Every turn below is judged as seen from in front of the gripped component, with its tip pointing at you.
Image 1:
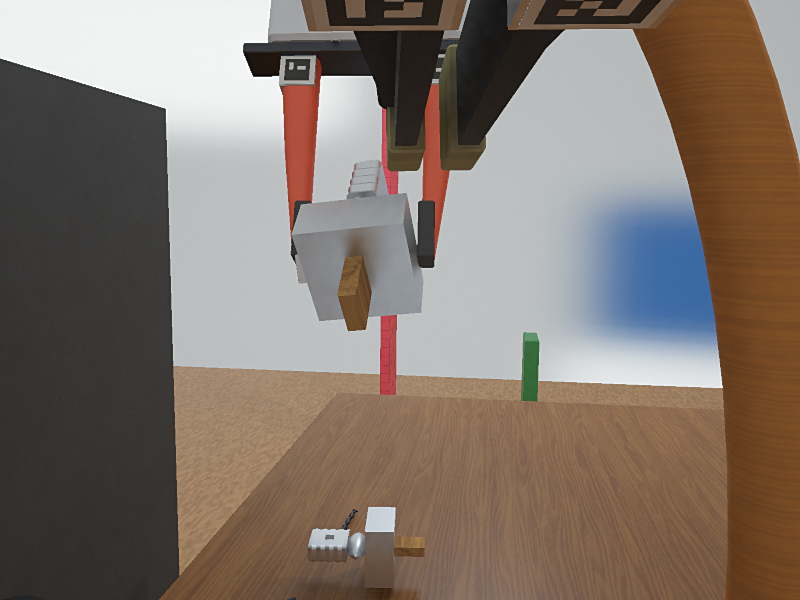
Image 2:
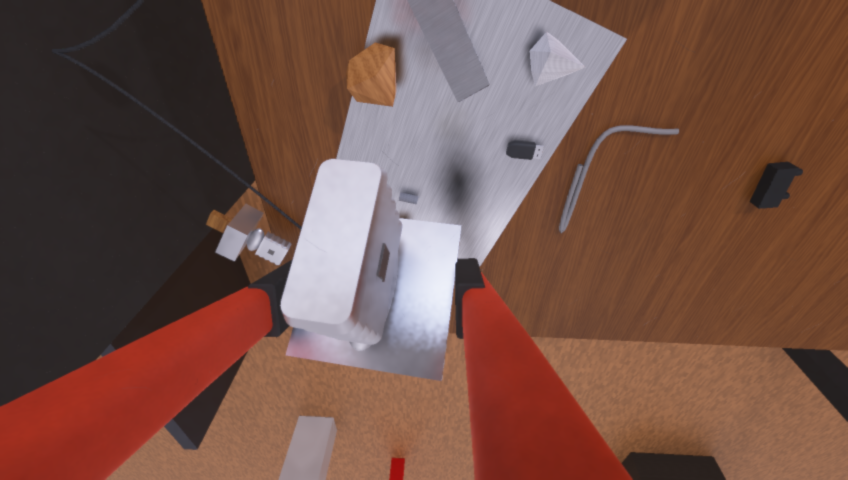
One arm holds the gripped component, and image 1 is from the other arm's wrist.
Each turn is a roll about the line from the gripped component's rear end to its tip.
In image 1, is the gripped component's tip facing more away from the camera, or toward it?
toward
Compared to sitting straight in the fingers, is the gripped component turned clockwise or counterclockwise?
counterclockwise
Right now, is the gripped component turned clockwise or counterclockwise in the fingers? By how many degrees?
counterclockwise, 8°
